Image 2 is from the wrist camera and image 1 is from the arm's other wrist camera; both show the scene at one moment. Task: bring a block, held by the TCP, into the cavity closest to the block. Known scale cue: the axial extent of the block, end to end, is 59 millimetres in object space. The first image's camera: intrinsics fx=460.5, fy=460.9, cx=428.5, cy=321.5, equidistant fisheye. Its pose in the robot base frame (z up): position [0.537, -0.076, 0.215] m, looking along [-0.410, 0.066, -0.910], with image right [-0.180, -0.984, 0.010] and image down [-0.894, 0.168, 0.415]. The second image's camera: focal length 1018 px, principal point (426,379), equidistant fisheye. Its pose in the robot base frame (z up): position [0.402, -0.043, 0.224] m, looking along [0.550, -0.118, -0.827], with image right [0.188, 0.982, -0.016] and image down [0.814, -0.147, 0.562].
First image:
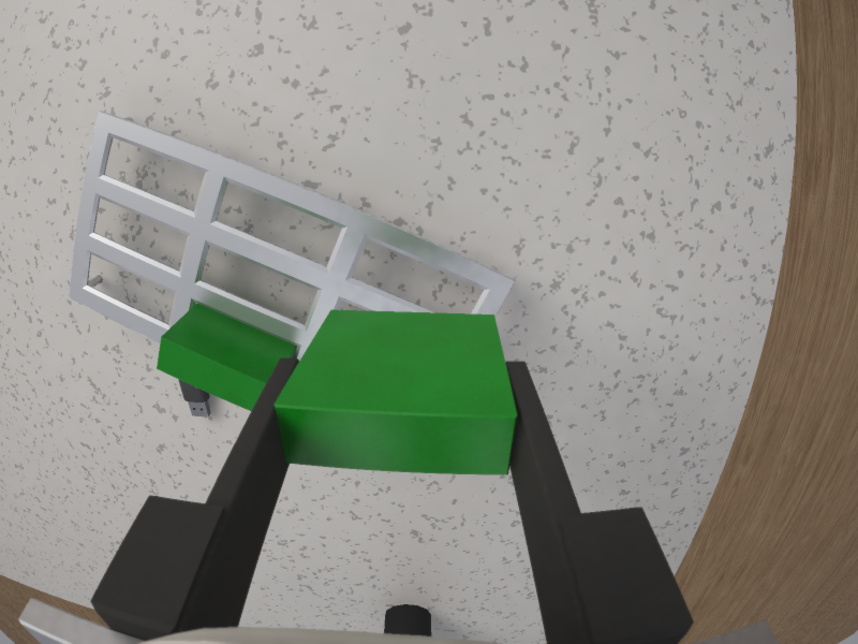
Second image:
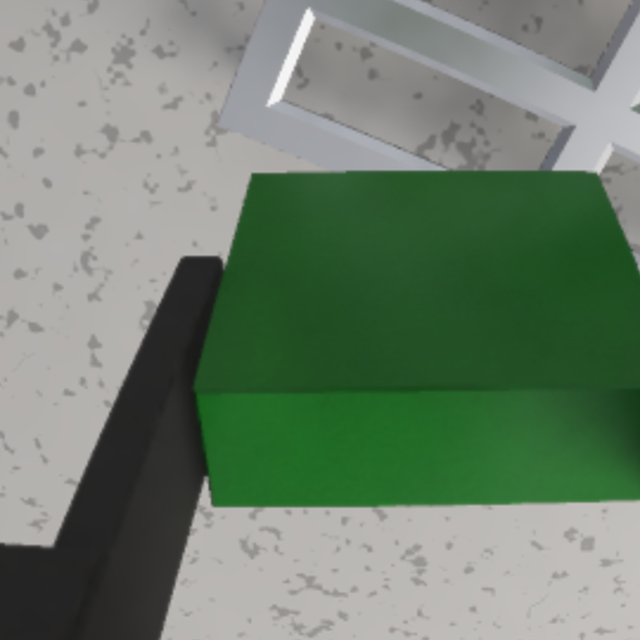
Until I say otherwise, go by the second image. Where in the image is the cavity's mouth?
(422,113)
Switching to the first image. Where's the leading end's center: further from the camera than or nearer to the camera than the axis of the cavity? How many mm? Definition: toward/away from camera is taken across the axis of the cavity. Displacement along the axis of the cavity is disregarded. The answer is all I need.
0.0 mm
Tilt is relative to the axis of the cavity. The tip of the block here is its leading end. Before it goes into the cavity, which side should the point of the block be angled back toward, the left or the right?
It should be angled back toward the left.
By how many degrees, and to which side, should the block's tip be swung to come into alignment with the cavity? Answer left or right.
3 degrees, left
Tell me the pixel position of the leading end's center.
(411,335)
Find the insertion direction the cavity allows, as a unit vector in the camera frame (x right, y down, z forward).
[-0.01, -0.41, 0.91]
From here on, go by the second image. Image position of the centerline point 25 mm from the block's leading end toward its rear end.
(430,298)
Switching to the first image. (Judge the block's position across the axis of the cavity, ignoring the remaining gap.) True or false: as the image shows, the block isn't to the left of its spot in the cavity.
False
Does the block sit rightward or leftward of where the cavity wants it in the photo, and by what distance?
Leftward, 1.5 mm
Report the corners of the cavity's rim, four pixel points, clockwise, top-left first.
(367,239), (484,291), (464,326), (350,278)
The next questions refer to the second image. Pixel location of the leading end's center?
(424,219)
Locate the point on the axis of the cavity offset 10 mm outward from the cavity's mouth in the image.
(421,130)
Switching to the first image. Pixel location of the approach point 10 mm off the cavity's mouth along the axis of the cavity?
(417,292)
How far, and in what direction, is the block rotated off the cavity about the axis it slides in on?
24 degrees counterclockwise
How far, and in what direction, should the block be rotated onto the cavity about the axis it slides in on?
24 degrees clockwise
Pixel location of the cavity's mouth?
(417,284)
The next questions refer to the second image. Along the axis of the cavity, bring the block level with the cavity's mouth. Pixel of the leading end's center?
(429,114)
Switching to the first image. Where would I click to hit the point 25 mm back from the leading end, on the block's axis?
(405,372)
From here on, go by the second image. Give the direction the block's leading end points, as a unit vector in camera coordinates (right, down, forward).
[-0.03, -0.58, 0.81]
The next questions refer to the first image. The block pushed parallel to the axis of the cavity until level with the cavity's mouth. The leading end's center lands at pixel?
(414,284)
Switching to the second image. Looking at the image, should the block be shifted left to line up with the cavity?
Yes
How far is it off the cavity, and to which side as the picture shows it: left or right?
1.5 mm to the right
